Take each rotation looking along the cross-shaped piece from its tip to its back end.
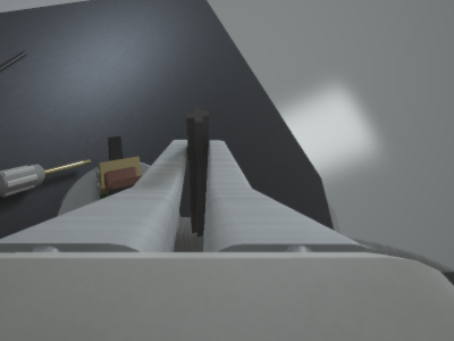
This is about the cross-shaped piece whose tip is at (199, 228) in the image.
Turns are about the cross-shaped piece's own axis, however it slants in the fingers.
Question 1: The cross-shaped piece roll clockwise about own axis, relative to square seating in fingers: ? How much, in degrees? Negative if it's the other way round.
+12

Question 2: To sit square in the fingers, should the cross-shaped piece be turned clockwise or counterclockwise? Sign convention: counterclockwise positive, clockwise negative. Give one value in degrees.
+12
